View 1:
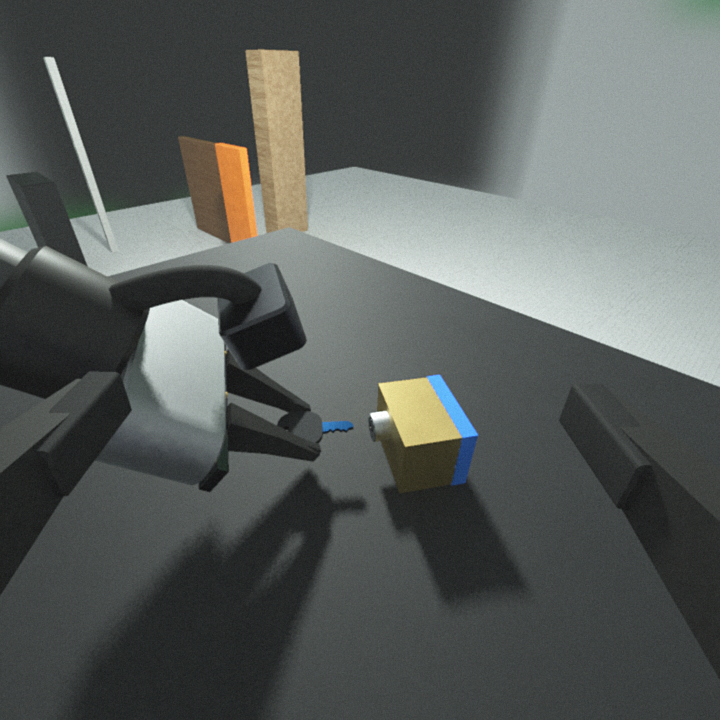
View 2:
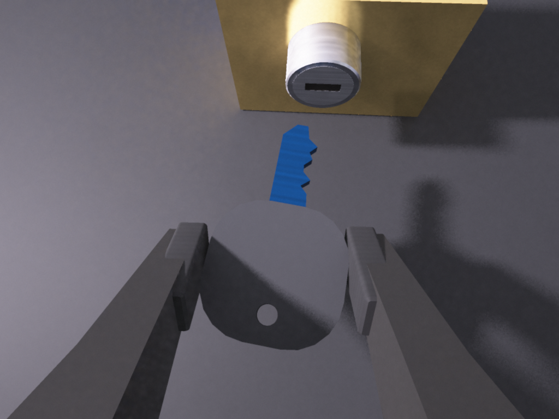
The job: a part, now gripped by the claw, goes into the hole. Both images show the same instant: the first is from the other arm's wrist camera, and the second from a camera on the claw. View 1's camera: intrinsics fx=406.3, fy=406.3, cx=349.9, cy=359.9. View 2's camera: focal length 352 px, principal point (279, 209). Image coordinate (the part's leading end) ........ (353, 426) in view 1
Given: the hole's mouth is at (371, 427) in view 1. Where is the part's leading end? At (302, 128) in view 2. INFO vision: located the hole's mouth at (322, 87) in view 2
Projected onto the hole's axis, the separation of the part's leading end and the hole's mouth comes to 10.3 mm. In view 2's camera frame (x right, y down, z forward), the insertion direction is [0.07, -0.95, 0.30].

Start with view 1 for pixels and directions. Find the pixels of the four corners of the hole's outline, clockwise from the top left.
(369, 421), (373, 431), (373, 434), (369, 424)
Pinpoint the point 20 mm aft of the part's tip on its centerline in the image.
(320, 428)
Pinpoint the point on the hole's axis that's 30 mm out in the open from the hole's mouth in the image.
(322, 434)
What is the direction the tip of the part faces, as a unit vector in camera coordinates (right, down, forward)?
[1.00, -0.05, 0.07]
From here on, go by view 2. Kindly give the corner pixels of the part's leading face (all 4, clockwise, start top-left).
(297, 124), (308, 126), (307, 131), (297, 129)
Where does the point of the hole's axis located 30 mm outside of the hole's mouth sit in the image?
(318, 211)
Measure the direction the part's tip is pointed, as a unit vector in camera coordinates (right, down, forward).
[0.19, -0.94, 0.29]
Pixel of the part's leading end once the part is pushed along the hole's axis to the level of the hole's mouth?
(304, 88)
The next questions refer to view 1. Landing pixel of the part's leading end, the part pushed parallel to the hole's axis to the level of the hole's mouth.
(369, 424)
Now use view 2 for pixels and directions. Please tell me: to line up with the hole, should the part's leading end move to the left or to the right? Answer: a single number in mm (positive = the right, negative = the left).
4.1
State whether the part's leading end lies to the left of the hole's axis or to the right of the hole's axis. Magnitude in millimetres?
Left, 4.1 mm
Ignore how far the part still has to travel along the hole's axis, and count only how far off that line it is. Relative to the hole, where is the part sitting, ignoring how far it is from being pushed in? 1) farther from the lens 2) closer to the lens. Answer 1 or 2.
1
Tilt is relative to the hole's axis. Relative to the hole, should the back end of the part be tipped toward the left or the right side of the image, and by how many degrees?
Toward the right side, 7 degrees
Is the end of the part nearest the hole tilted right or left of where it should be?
right
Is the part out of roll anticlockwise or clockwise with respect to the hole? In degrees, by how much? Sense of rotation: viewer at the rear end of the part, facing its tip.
Clockwise, 2 deg
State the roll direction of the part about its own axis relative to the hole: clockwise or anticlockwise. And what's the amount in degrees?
Clockwise, 2 deg
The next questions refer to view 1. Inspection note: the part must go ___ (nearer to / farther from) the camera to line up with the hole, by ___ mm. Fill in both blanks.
Nearer to, 3.5 mm
